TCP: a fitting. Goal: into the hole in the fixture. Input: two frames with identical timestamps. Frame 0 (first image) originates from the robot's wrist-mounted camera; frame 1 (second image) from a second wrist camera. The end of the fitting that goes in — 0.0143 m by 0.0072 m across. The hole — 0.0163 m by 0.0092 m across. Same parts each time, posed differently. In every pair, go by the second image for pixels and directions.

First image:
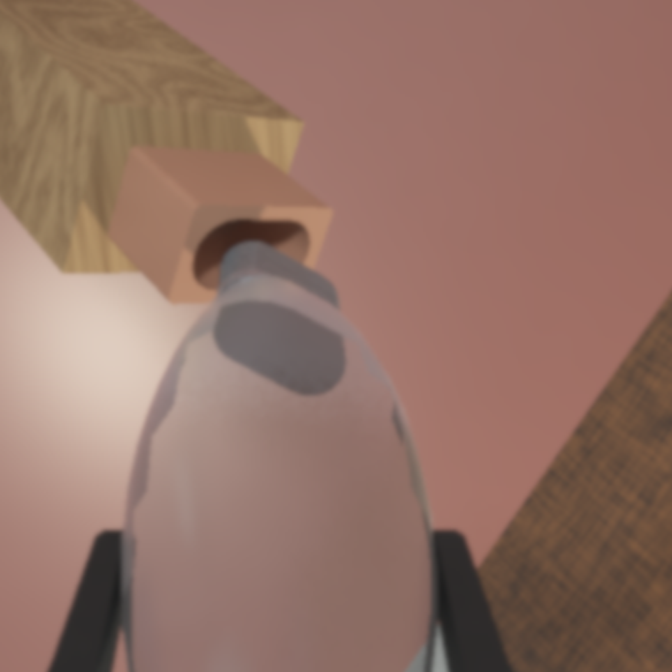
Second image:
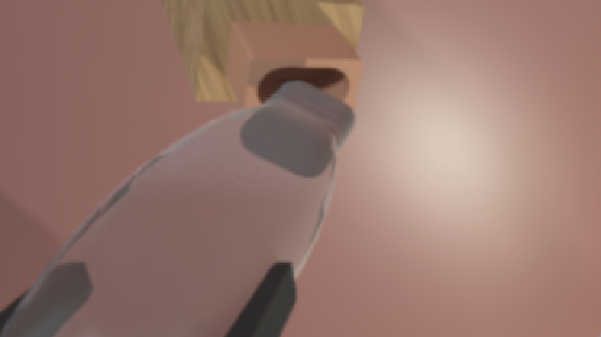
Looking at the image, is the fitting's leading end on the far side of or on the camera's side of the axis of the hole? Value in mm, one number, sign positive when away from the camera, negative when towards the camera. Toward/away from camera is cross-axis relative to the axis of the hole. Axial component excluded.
1.8

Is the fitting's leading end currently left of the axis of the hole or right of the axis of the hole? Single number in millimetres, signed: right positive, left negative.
0.4

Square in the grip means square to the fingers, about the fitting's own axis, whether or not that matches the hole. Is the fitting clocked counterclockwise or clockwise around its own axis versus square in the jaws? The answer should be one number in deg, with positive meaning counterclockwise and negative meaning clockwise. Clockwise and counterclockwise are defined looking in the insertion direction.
-31

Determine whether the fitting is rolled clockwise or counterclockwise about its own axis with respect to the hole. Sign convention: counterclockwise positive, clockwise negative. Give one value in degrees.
-14

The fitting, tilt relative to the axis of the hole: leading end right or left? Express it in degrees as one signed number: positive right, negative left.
28

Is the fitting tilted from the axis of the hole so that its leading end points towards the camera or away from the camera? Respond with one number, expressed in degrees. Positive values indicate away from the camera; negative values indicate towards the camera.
21

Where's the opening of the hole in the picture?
[305, 89]

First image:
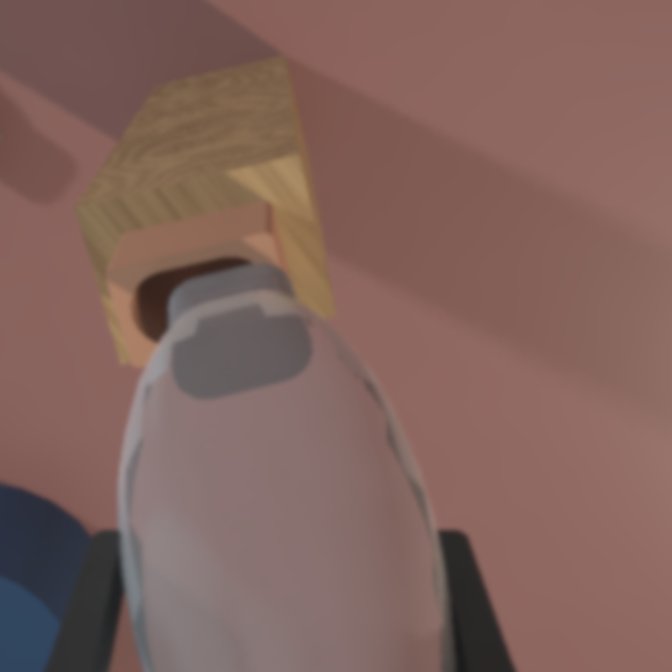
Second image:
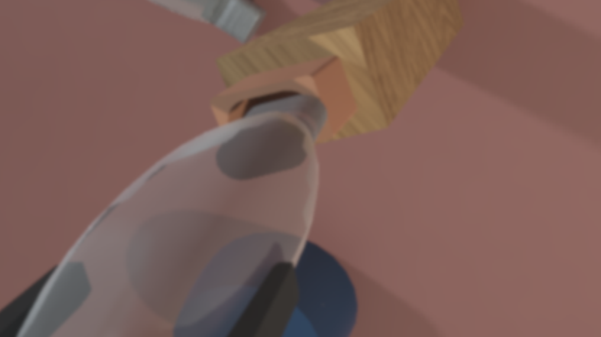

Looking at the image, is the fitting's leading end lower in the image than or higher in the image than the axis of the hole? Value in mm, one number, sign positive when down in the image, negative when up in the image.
-0.8

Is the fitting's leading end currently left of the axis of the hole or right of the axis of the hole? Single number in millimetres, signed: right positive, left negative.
3.5

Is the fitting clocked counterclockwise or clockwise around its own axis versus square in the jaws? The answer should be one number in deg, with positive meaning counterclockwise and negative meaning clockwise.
12

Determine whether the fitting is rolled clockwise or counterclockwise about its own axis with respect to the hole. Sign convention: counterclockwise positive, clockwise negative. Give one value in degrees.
-1

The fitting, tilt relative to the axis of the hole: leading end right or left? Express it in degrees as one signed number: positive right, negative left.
-6

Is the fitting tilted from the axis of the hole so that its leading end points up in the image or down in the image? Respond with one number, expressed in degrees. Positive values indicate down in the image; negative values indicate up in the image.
-4

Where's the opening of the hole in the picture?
[271, 118]
